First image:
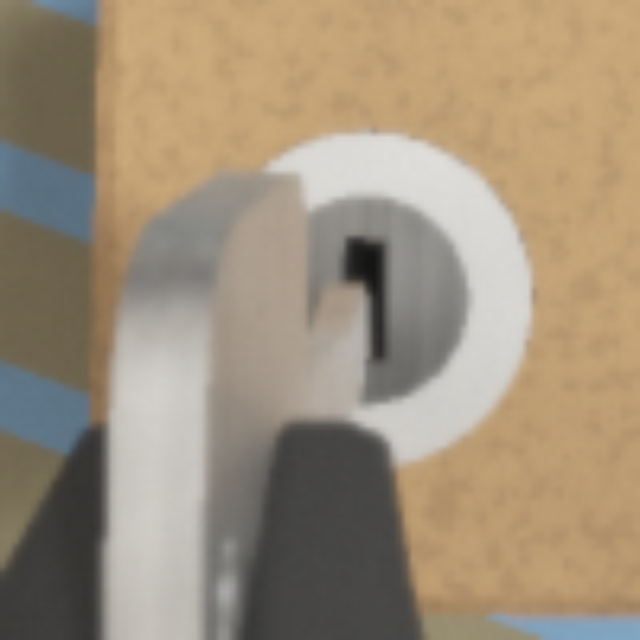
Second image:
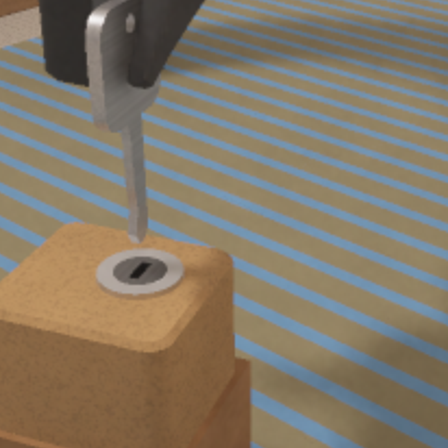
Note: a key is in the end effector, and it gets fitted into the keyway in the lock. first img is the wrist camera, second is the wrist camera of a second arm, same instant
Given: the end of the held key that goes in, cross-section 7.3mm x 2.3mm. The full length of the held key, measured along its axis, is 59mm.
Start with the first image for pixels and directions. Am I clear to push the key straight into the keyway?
Yes. It's lined up and straight, so guide it straight in.
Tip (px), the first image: (349, 324)
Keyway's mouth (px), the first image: (365, 299)
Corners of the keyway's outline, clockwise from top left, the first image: (344, 237), (388, 238), (385, 361), (341, 361)
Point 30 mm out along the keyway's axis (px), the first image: (299, 402)
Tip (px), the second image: (138, 240)
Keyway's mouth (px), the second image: (140, 270)
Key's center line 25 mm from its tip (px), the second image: (131, 145)
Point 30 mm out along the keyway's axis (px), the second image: (132, 159)
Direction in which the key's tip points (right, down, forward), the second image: [-0.01, 0.88, 0.48]
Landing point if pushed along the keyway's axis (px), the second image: (140, 270)
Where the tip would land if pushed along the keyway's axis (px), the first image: (365, 299)
